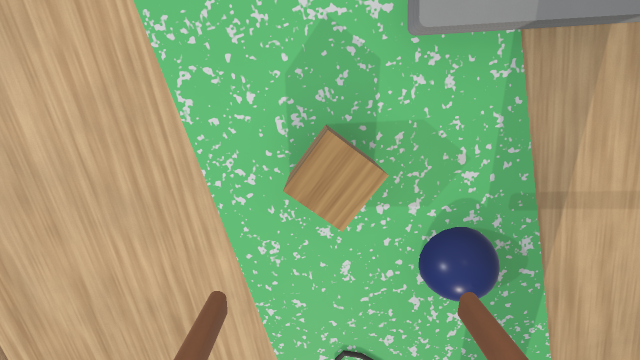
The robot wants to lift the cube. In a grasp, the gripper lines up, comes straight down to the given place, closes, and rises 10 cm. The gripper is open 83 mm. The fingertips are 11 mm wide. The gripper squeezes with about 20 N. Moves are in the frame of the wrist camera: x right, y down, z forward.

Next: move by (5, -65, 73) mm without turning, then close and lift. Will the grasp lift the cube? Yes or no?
No
